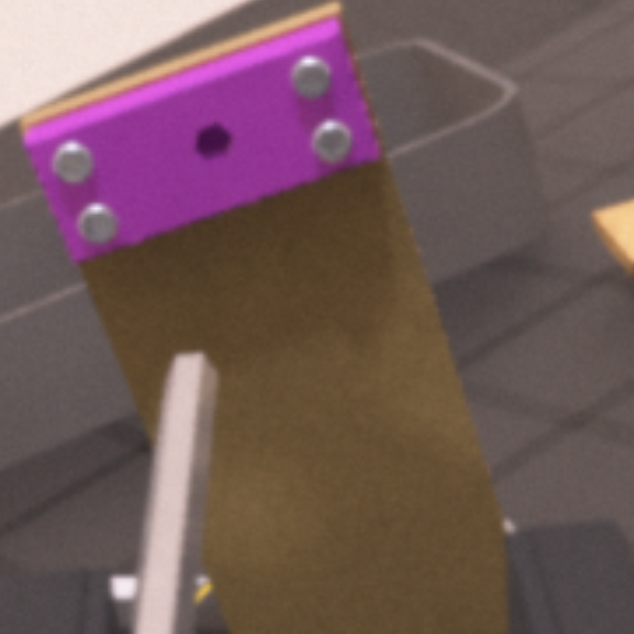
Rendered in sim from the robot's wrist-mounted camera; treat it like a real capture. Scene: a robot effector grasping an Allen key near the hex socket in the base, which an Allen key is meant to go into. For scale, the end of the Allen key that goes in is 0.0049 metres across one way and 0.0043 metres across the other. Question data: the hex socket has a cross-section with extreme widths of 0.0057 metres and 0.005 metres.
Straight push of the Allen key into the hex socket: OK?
No. Twist the Allen key 14 degrees counterclockwise, as seen from its back end. Shift the Allen key 2.1 mm right and 1.2 mm farther from the camera. Then guide it straight in.
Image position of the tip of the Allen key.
[192, 374]
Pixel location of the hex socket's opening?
[214, 143]
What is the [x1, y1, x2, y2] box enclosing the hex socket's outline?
[194, 123, 233, 163]
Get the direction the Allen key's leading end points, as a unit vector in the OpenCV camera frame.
[0.01, -0.48, 0.88]
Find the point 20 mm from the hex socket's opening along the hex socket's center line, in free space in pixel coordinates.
[214, 187]
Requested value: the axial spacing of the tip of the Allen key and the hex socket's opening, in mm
85.4 mm
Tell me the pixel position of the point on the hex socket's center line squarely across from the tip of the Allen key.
[213, 386]
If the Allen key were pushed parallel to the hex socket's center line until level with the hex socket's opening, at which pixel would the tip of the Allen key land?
[198, 134]
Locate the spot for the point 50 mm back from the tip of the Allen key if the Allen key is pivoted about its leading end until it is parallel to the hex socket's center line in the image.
[185, 632]
